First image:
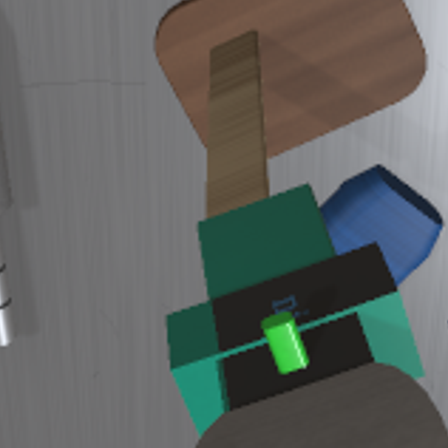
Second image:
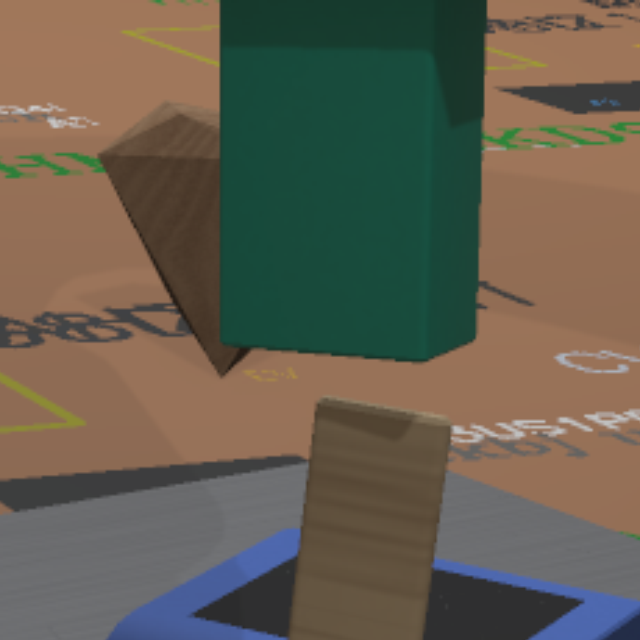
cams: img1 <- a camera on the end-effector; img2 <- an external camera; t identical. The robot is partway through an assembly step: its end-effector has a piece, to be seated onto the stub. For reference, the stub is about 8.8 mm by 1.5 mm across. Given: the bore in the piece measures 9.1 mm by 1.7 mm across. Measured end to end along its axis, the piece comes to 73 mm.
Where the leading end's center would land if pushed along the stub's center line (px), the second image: (339, 398)
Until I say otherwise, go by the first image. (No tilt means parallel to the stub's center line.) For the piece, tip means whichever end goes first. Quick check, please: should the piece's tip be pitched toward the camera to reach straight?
Yes
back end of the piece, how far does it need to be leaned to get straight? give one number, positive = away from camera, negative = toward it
+3°
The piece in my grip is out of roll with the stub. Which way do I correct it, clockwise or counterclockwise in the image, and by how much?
Counterclockwise, by 7°.
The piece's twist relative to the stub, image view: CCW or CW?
CW
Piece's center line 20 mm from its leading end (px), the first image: (284, 311)
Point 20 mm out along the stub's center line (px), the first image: (238, 311)
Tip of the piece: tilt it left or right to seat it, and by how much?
Right by 6°
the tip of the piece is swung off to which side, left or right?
left
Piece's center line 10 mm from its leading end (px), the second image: (349, 180)
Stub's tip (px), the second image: (384, 406)
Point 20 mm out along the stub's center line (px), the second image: (427, 76)
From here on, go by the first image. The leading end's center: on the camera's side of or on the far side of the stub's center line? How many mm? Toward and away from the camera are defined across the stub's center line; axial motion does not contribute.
1 mm to the camera's side
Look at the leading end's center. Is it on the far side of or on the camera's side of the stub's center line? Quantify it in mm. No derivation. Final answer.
1 mm to the camera's side
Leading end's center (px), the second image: (346, 344)
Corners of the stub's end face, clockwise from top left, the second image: (314, 397), (323, 392), (455, 416), (446, 421)
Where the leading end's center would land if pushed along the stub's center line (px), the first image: (260, 212)
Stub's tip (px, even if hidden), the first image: (237, 220)
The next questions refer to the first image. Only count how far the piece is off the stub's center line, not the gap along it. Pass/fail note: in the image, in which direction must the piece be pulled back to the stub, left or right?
Left
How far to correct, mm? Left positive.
3 mm
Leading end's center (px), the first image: (261, 225)
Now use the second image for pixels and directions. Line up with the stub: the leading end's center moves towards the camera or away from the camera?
Towards
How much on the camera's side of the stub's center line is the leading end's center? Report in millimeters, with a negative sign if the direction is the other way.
-1
